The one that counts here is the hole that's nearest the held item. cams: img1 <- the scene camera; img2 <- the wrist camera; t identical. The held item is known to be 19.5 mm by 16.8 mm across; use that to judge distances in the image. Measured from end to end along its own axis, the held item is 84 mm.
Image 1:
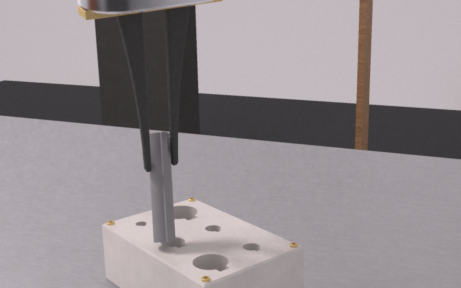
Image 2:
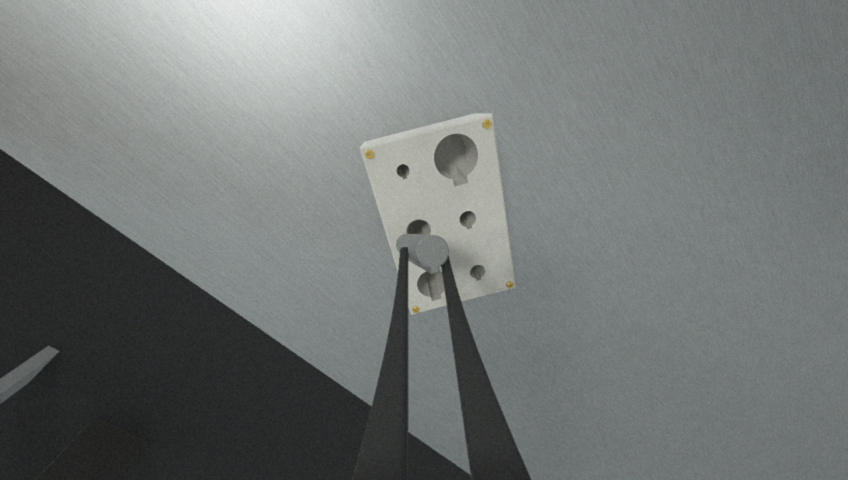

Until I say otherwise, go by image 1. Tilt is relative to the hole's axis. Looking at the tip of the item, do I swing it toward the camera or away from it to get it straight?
Away
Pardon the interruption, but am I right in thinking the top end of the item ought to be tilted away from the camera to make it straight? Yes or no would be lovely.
No
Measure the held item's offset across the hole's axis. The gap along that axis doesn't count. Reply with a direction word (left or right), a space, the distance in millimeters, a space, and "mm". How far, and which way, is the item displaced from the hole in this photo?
left 7 mm
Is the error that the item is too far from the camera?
No
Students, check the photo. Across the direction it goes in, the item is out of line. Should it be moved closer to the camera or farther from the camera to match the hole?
Farther
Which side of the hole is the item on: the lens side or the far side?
the lens side
